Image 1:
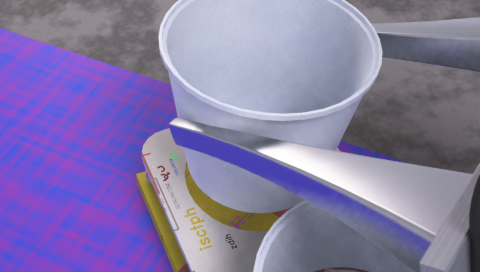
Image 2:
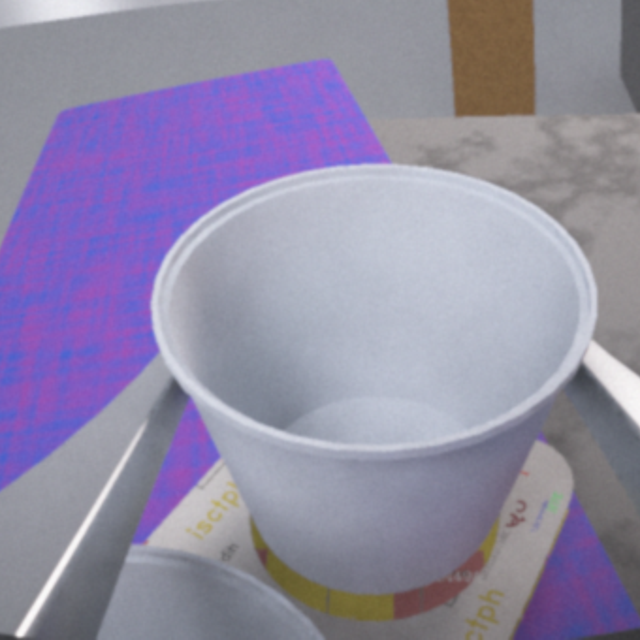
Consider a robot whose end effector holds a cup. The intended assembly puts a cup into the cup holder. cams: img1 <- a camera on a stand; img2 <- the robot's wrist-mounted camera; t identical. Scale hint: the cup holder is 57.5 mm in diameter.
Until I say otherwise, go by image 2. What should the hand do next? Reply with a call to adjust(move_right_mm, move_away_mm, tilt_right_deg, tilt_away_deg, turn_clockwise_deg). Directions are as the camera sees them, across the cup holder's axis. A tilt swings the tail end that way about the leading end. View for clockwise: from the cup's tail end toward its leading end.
adjust(-0.1, -0.7, 0, 0, 0)
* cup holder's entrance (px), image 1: (254, 173)
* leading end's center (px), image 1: (255, 158)
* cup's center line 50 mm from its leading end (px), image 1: (267, 61)
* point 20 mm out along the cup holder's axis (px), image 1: (259, 140)
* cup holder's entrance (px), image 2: (374, 510)
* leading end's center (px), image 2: (375, 486)
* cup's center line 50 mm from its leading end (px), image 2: (374, 319)
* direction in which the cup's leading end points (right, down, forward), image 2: [0.05, 0.85, 0.52]
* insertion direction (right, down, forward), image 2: [0.04, 0.85, 0.52]
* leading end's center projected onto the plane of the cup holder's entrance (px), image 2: (374, 508)
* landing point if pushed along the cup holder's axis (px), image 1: (253, 172)
